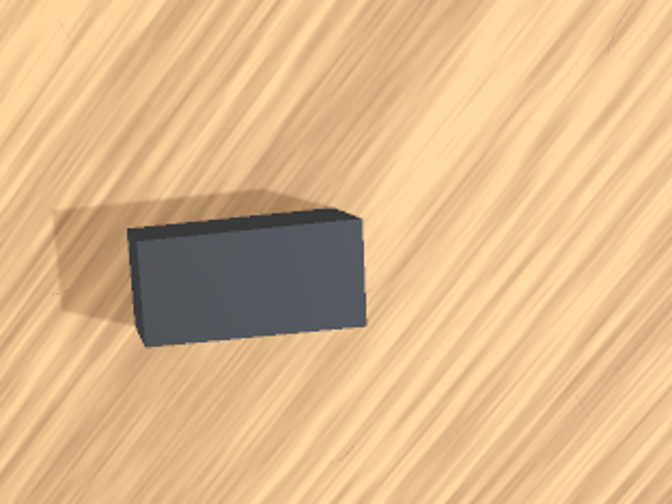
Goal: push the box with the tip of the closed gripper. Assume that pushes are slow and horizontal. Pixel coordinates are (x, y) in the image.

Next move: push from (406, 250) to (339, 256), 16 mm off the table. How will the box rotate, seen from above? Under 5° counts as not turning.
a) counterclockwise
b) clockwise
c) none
c
